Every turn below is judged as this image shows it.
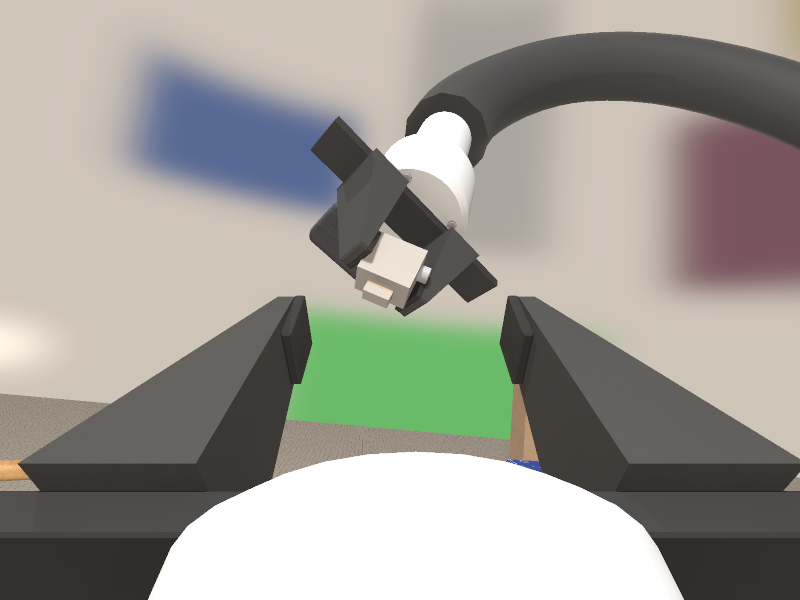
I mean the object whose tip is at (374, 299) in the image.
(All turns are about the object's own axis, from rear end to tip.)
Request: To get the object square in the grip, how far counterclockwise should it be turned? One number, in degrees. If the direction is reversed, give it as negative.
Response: -30
